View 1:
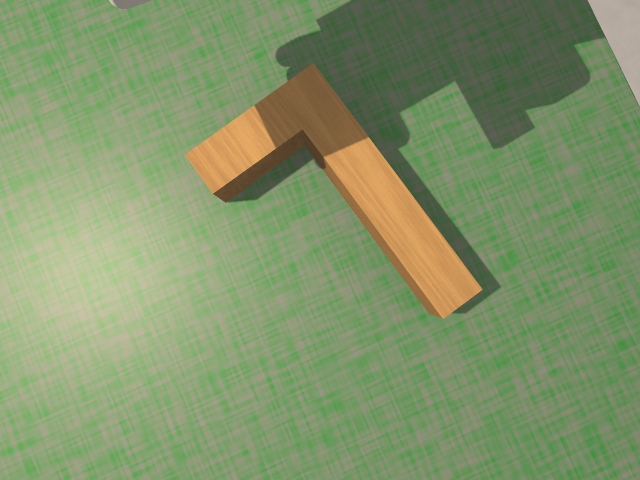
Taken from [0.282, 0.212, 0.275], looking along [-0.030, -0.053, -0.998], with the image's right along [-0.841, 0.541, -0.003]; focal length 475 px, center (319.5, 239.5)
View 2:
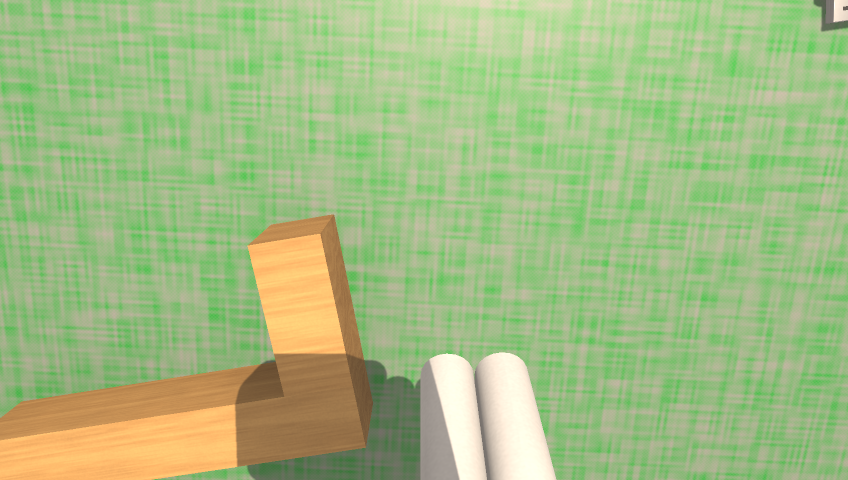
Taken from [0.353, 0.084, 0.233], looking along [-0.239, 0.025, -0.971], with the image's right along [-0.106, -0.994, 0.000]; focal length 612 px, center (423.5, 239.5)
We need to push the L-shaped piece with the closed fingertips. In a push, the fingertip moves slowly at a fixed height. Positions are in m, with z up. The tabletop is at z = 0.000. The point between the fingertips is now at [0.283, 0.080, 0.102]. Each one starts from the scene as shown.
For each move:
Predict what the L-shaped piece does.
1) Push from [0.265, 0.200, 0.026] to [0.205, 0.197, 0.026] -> It slides, and turns counterclockwise by about 35° (seen from above).
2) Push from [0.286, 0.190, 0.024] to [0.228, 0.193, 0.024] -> It slides, and turns counterclockwise by about 15° (seen from above).
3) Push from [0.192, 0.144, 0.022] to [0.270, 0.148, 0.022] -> It slides, and turns counterclockwise by about 35° (seen from above).
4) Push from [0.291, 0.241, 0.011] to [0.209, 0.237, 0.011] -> It slides, and turns counterclockwise by about 30° (seen from above).
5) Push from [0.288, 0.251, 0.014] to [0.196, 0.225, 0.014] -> It slides, and turns counterclockwise by about 40° (seen from above).
